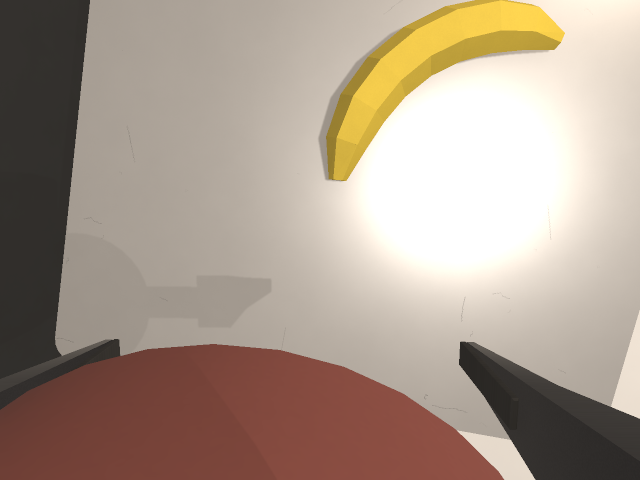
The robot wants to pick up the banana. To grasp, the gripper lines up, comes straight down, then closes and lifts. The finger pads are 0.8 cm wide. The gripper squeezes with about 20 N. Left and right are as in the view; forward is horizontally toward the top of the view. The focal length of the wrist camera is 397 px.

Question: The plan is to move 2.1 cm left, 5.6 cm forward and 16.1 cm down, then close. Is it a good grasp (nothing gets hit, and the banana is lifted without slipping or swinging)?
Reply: No.
